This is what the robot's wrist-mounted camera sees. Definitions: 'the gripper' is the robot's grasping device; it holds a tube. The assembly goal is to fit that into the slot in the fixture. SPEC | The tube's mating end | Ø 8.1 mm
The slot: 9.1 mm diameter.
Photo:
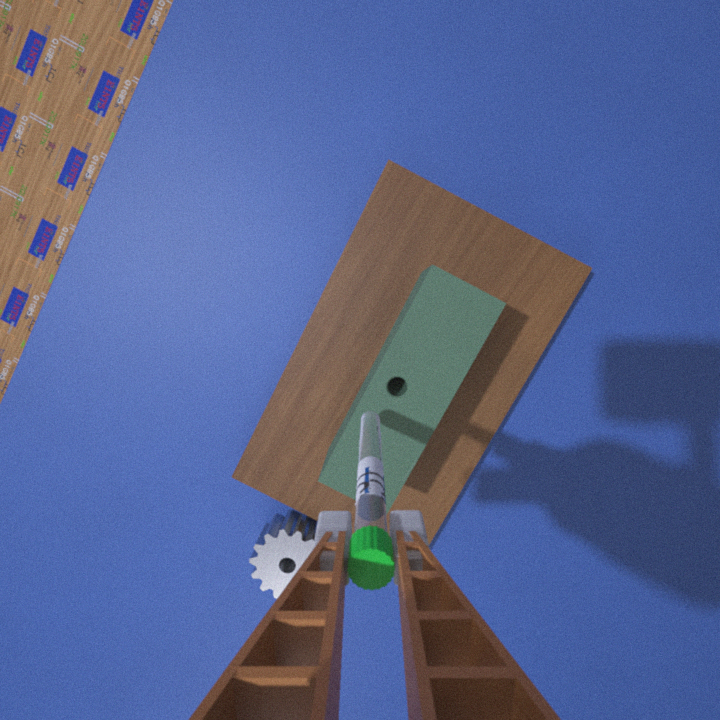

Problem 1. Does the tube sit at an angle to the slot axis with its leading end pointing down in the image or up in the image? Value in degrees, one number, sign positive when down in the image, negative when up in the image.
-4

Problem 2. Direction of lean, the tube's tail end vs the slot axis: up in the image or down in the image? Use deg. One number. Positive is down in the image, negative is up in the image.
4

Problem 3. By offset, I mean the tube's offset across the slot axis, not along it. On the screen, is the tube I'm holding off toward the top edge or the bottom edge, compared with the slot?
bottom

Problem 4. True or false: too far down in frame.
True

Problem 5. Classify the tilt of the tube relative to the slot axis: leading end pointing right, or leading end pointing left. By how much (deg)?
Left, 1 deg

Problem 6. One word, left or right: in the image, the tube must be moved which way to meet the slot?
right

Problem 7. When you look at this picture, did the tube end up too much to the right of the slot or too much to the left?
left
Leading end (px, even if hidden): (370, 419)
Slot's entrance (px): (397, 386)
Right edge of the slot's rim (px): (407, 387)
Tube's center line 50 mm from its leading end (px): (370, 474)
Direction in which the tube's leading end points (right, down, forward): [0.02, -0.20, 0.98]

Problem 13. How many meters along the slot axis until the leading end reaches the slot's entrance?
Can't tell exactly from nearly end-on: probably 0.0000 to 0.0180 m. A look from the side would settle it.
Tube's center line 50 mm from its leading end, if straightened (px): (367, 464)
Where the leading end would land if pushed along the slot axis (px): (370, 411)
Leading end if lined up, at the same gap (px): (398, 392)
